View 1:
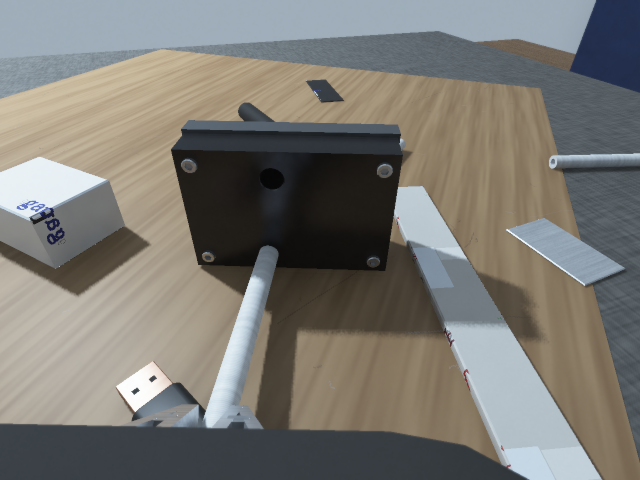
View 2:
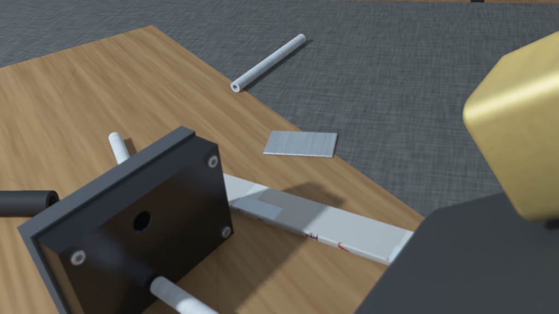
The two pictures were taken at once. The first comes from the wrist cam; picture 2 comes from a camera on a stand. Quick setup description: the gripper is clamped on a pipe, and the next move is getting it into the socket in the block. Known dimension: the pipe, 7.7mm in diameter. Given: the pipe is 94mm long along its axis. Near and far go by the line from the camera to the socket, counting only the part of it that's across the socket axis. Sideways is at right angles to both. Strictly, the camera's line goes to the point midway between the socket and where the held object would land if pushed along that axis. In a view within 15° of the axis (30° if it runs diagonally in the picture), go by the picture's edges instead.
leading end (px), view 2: (158, 285)
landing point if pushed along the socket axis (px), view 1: (269, 250)
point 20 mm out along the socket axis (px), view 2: (177, 241)
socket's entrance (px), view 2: (142, 221)
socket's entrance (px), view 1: (271, 179)
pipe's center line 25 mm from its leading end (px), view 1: (255, 297)
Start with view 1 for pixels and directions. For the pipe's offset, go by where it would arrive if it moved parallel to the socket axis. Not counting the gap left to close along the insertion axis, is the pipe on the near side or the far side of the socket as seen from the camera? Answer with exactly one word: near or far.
far
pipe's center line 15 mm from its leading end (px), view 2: (181, 301)
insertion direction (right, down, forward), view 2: [-0.78, -0.30, 0.55]
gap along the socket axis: 2 mm
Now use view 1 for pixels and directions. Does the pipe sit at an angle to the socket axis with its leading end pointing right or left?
right
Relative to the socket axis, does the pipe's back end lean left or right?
left
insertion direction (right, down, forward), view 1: [0.04, -0.60, 0.80]
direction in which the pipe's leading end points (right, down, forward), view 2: [-0.76, -0.27, 0.59]
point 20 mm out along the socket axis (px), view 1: (262, 211)
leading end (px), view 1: (268, 253)
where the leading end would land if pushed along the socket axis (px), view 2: (155, 283)
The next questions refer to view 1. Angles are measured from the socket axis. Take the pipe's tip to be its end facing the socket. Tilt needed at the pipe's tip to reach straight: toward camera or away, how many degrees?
Toward, 2°
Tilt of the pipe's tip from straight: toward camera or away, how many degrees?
Away, 2°
